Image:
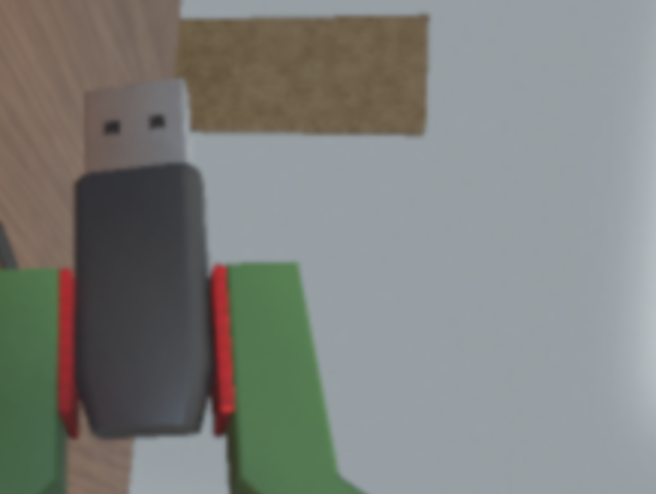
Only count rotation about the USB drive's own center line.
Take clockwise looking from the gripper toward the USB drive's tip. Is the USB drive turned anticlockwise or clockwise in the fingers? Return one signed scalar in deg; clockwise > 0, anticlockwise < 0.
-10
